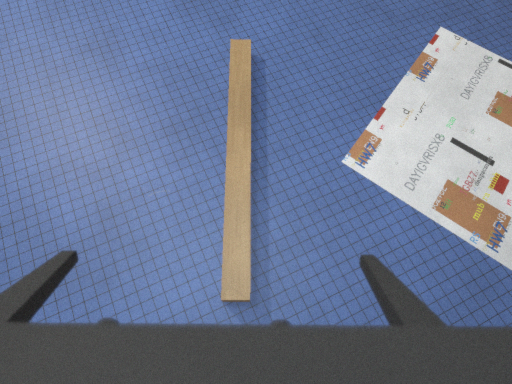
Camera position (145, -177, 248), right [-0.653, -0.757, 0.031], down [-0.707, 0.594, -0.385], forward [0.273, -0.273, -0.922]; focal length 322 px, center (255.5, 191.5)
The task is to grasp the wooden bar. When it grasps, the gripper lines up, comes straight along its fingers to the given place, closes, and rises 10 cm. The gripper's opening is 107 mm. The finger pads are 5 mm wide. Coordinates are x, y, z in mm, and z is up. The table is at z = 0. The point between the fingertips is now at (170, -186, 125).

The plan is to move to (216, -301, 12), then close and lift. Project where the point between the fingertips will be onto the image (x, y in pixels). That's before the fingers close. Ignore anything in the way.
(303, 153)

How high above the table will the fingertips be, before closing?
12 mm

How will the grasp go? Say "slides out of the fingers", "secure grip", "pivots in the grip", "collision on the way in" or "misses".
collision on the way in
